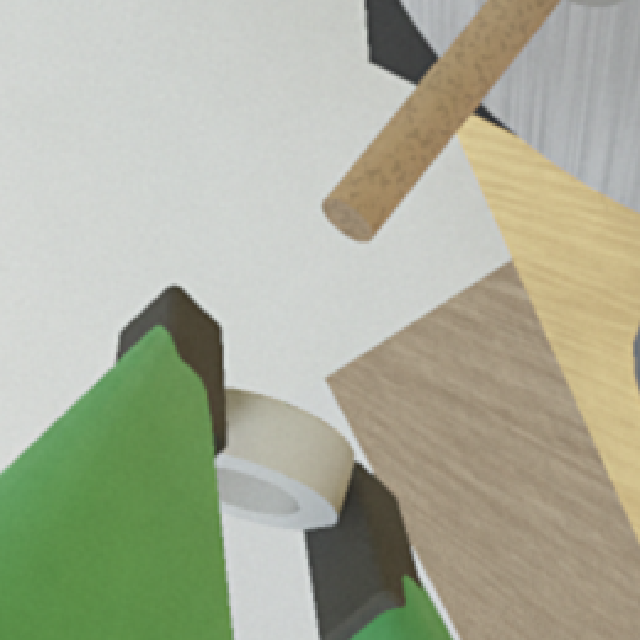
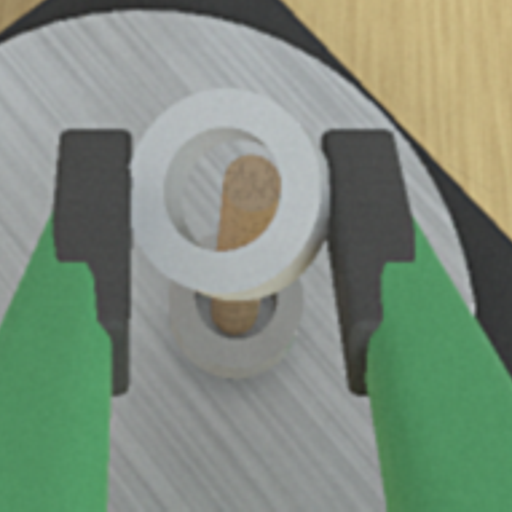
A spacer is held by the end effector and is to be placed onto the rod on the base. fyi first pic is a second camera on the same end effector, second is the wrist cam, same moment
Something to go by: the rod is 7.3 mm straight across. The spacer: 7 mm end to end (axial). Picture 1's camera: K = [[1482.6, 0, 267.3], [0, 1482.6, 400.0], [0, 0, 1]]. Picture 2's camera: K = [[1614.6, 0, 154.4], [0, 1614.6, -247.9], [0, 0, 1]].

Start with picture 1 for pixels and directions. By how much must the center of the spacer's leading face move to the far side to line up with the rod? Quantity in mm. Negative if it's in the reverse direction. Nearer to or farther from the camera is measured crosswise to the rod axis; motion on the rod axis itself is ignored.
10.8
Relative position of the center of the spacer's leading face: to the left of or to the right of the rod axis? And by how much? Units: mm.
7.0 mm right
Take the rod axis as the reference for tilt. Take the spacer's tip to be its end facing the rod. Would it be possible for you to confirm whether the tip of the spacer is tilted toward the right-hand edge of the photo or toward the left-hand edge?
It is tilted toward the left-hand edge.
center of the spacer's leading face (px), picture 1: (262, 429)
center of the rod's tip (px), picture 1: (347, 220)
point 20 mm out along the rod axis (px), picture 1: (246, 346)
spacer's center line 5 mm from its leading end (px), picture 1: (248, 472)
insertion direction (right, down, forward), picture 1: [0.59, -0.75, 0.31]
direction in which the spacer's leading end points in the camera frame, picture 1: [0.29, -0.89, 0.35]
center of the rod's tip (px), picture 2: (252, 182)
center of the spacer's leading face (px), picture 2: (238, 199)
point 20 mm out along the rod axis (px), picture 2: (261, 122)
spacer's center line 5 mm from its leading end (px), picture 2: (227, 191)
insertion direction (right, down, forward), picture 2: [0.00, 0.57, 0.82]
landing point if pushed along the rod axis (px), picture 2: (228, 283)
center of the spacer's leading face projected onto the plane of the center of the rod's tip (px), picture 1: (420, 226)
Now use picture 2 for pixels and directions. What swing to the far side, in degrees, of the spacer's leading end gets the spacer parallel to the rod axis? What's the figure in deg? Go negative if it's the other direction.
-12
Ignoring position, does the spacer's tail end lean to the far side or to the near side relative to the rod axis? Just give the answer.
near side
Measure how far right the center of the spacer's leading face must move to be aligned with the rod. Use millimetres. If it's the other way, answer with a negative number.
1.3
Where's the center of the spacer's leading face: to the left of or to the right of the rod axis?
left
